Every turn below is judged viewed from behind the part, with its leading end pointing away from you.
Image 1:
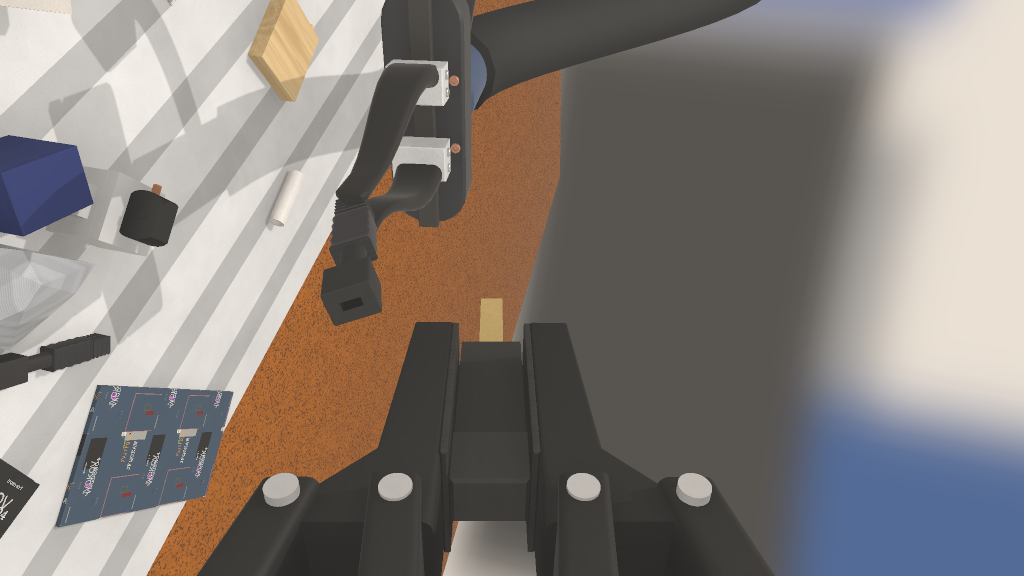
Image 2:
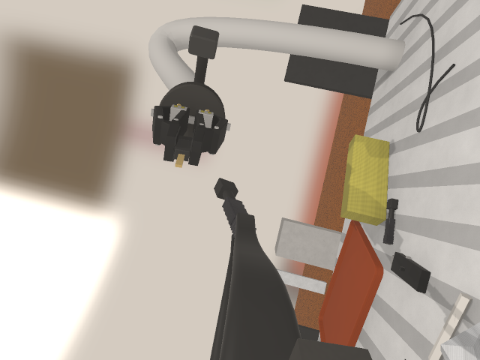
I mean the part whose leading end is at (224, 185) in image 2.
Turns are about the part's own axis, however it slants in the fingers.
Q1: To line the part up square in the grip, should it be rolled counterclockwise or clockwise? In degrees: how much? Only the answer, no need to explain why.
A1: Counterclockwise, 15°
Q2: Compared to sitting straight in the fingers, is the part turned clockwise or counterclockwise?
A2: Clockwise
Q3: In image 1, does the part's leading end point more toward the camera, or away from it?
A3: Toward
